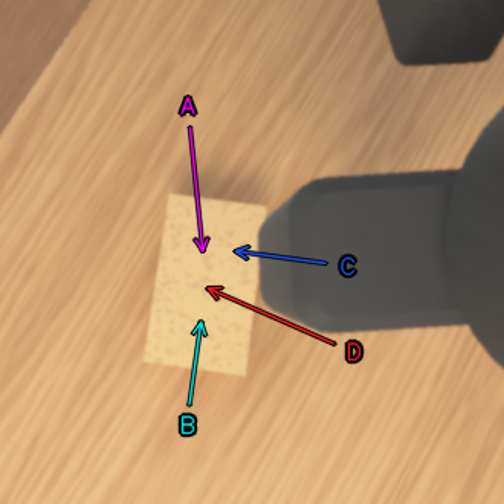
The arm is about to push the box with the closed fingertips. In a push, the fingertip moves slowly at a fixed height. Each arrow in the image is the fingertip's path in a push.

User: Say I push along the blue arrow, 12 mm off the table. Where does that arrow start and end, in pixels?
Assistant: From (325, 263) to (235, 251)

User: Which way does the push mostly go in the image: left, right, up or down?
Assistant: left

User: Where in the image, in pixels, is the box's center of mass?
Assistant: (206, 286)

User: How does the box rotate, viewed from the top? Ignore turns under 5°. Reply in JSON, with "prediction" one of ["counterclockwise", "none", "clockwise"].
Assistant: {"prediction": "counterclockwise"}
